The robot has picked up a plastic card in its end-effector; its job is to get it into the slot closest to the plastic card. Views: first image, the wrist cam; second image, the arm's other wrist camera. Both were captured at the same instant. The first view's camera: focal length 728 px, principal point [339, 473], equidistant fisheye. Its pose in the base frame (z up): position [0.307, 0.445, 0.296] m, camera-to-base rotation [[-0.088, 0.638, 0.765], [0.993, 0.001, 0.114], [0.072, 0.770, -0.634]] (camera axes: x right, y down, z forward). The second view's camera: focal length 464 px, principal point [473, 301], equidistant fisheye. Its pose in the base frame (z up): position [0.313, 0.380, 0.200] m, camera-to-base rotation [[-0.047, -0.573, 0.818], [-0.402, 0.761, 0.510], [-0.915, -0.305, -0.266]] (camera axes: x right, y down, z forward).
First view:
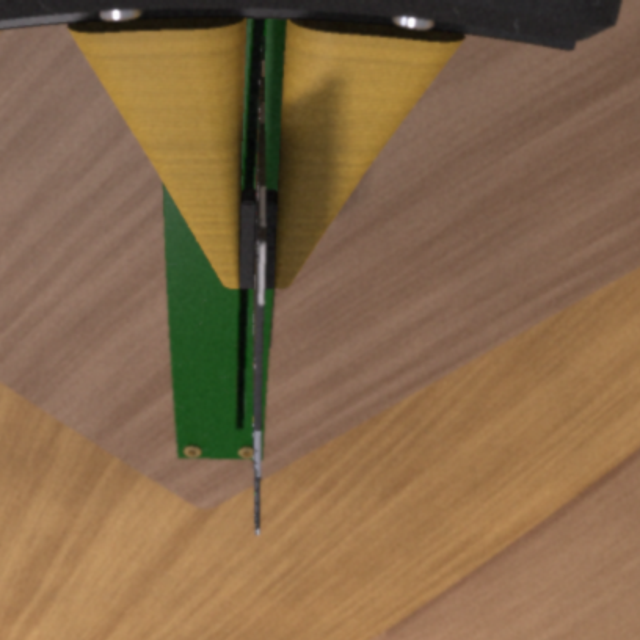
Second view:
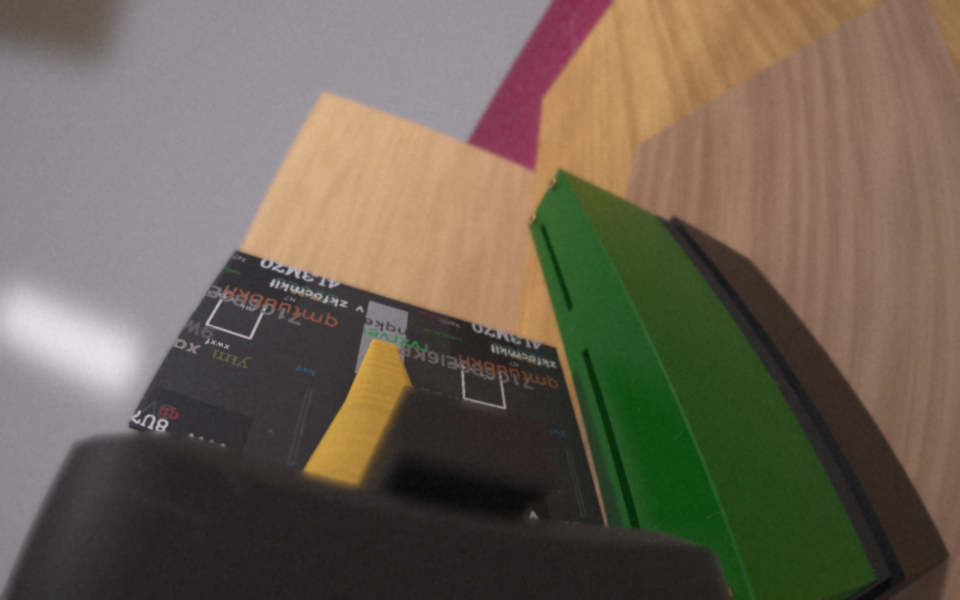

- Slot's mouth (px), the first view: [252, 130]
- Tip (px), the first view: [258, 148]
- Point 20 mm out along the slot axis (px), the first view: [249, 167]
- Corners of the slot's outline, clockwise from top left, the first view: [253, 17], [265, 18], [251, 230], [241, 230]
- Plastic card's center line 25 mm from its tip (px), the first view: [257, 199]
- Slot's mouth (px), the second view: [607, 431]
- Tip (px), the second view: [578, 425]
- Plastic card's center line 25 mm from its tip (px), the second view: [477, 403]
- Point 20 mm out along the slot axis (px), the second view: [533, 414]
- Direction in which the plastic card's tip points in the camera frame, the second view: [0.92, 0.29, 0.27]
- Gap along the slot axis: 7.1 mm
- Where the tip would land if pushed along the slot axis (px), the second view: [602, 431]
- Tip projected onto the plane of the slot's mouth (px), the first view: [259, 135]
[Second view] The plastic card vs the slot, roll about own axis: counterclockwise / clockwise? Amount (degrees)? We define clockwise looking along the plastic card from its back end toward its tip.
1 degree counterclockwise
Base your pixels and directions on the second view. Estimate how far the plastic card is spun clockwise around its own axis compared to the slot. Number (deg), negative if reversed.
-1
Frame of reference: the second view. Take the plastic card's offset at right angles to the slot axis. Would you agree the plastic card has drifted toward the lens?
No
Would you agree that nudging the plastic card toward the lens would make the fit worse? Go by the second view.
No
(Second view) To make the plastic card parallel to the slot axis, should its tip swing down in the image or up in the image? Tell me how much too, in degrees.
1 degree down
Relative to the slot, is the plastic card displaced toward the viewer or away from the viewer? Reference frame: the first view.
Away from the viewer
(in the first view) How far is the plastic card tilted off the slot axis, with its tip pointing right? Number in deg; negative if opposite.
-1
